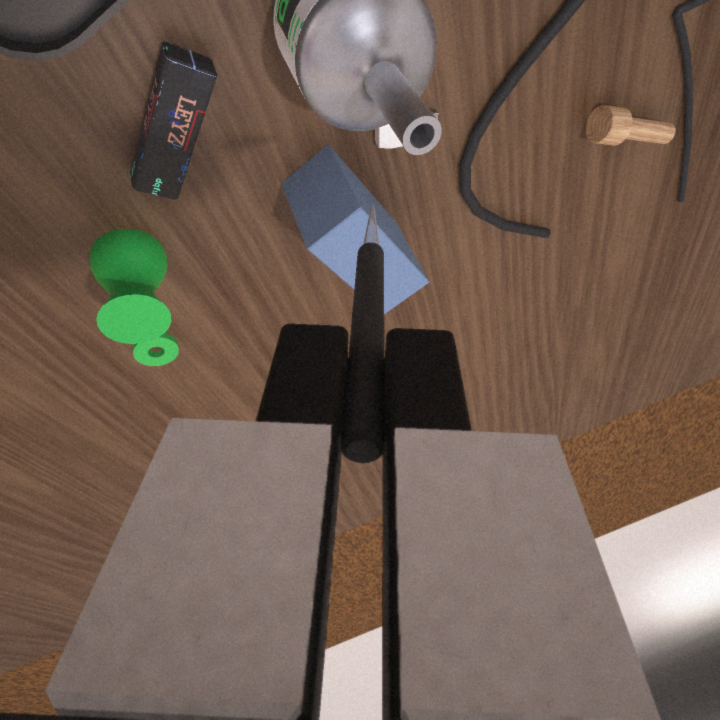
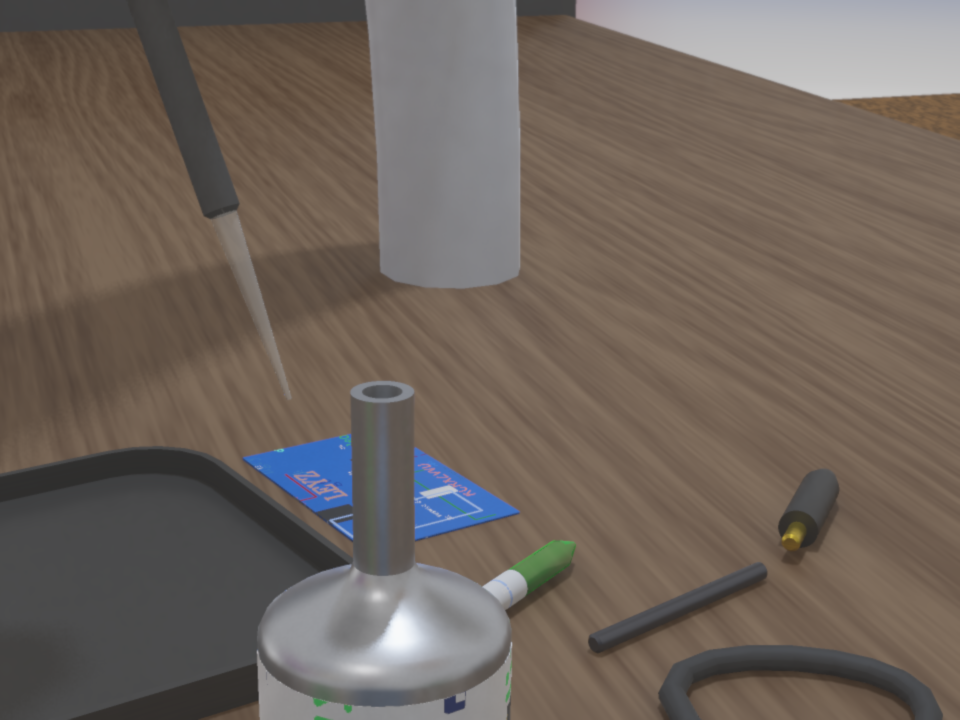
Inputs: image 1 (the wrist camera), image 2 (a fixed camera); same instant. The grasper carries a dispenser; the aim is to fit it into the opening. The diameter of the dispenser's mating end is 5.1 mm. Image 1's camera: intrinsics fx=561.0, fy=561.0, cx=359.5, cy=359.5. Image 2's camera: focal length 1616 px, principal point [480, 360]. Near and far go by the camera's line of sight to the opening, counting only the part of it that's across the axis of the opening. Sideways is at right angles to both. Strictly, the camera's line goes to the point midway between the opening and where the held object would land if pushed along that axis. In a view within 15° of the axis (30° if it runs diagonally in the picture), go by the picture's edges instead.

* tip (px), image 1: [372, 205]
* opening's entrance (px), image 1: [422, 136]
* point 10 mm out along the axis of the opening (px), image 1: [434, 153]
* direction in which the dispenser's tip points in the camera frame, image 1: [0.03, -0.58, 0.81]
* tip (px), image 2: [289, 399]
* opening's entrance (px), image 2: [382, 391]
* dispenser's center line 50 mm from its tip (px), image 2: [199, 148]
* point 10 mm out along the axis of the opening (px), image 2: [381, 344]
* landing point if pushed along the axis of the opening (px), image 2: [290, 425]
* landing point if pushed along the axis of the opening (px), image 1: [367, 195]
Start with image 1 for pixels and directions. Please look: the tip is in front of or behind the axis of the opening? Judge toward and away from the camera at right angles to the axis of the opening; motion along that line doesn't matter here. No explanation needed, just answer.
behind
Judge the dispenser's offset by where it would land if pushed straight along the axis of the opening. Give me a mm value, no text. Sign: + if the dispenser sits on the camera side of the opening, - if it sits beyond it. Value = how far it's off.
-7.0
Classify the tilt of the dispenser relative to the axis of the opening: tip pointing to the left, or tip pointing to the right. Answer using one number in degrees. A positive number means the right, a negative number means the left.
8
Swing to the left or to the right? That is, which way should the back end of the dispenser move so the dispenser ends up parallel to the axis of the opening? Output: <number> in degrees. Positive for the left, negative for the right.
-8
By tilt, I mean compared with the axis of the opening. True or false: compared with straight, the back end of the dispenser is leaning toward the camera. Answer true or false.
true
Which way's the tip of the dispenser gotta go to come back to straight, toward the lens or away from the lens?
Toward
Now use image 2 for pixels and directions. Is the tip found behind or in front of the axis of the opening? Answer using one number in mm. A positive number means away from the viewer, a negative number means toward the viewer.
-17.6
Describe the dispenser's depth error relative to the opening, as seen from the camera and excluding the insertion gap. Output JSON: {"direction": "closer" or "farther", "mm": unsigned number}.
{"direction": "closer", "mm": 17.6}
